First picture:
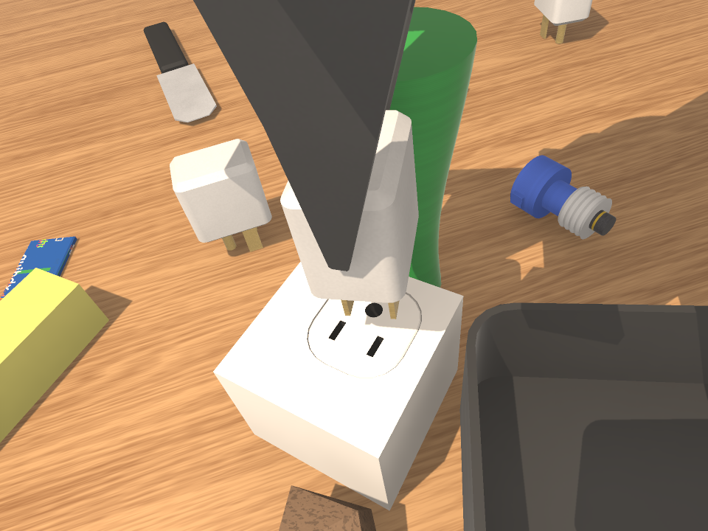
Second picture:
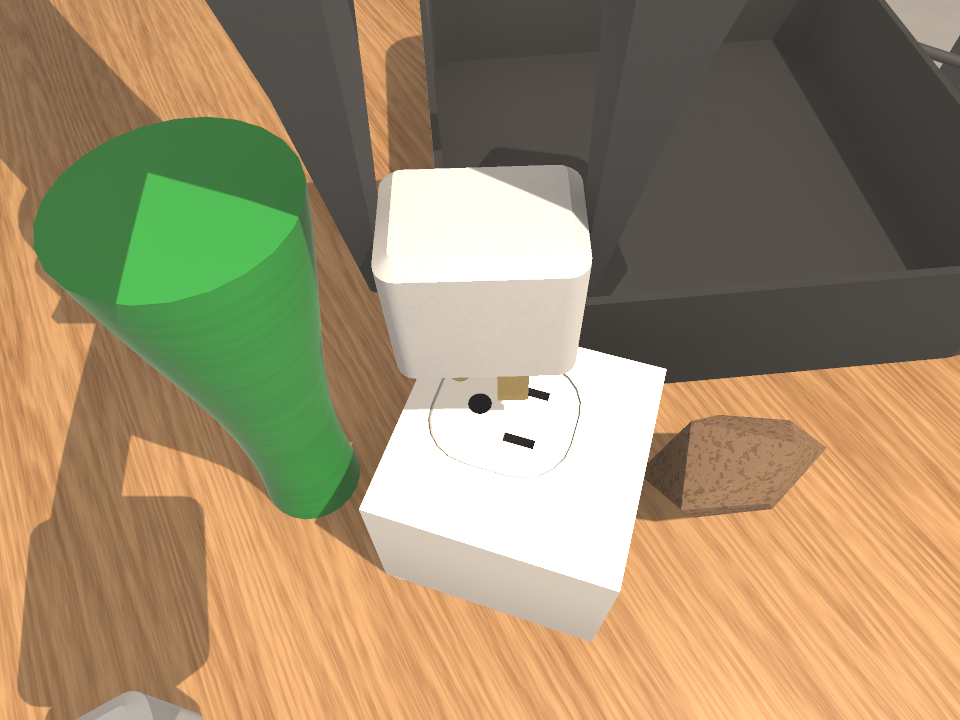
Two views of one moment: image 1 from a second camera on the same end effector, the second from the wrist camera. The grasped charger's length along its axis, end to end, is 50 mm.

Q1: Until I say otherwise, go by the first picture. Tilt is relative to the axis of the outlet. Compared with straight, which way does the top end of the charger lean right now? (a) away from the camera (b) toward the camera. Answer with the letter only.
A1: a

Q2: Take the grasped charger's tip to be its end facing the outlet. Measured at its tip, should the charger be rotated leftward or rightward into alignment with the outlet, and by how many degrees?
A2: Leftward, 1.9°

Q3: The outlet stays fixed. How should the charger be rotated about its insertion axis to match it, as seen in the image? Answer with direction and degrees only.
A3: clockwise 18.6 degrees

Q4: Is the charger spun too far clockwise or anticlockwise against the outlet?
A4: anticlockwise

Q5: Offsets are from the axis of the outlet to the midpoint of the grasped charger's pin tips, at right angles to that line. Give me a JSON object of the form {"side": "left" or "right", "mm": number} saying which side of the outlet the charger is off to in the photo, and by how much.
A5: {"side": "right", "mm": 4.5}

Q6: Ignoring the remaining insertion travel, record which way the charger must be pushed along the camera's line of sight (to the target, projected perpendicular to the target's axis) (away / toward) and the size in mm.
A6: Toward, 2.5 mm

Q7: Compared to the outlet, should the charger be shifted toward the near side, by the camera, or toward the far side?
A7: Toward the near side, 2.5 mm.

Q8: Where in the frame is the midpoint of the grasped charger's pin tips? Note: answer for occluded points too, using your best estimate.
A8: [375, 294]

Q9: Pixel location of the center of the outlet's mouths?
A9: [364, 324]

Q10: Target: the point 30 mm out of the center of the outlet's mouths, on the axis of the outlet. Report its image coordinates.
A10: [352, 257]

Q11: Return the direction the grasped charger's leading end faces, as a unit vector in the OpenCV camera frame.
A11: [0.15, 0.67, 0.73]

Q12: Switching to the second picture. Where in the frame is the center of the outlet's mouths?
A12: [504, 410]

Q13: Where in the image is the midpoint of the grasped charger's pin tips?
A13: [487, 372]

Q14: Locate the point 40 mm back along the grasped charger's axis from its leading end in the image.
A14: [482, 250]

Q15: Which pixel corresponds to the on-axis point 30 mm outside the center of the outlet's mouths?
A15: [507, 331]

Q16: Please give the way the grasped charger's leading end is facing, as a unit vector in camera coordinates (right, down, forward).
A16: [0.03, 0.52, 0.85]

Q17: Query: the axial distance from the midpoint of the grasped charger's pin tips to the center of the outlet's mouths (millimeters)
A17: 10.4 mm

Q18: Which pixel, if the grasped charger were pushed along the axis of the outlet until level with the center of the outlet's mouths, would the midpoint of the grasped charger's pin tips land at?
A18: [488, 396]

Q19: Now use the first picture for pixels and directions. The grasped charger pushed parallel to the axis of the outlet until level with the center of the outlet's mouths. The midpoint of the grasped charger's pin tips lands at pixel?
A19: [378, 315]
